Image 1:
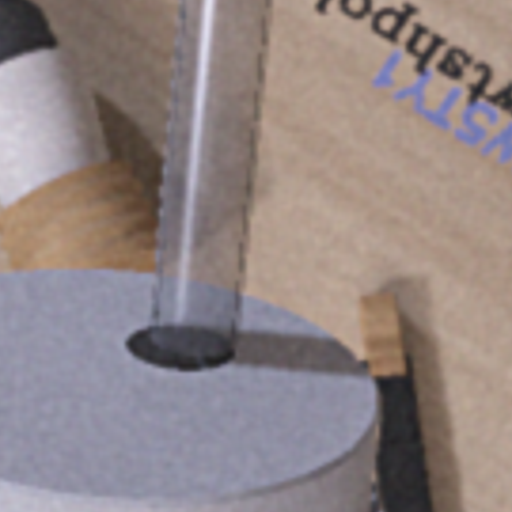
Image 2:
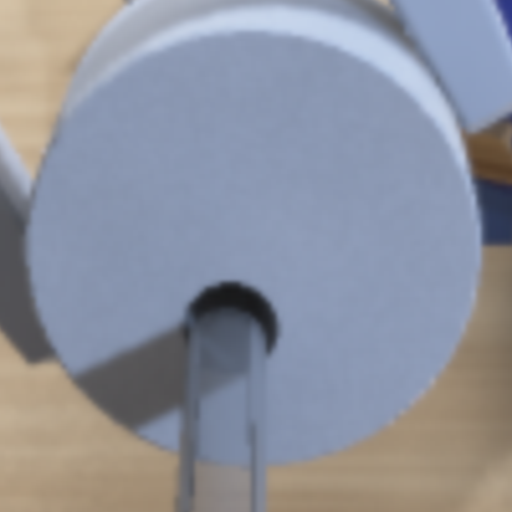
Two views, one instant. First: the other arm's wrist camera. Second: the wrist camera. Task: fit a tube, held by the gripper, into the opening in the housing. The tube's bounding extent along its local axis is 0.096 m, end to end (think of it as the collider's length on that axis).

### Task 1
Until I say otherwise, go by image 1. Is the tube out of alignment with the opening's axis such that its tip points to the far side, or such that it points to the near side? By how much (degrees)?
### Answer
near side, 2 degrees
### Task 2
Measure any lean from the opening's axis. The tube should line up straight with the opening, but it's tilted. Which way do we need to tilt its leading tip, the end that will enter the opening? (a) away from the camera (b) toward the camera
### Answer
a
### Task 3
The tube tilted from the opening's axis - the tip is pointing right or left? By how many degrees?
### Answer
0 degrees
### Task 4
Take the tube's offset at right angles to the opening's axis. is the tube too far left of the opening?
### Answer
no
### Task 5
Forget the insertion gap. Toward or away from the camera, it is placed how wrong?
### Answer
Too far away from the camera
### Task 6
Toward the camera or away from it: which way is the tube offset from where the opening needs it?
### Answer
Away
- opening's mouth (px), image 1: [180, 347]
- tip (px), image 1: [193, 339]
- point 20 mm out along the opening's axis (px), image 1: [203, 80]
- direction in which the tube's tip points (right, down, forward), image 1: [-0.07, 0.96, 0.29]
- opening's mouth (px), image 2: [230, 328]
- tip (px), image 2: [226, 344]
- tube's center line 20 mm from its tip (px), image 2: [223, 432]
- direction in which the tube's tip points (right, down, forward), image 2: [0.00, -0.25, 0.97]
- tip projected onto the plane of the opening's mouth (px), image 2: [226, 343]
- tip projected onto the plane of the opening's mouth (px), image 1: [193, 342]
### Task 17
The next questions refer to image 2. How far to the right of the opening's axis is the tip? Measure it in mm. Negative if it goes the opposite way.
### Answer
-0.2
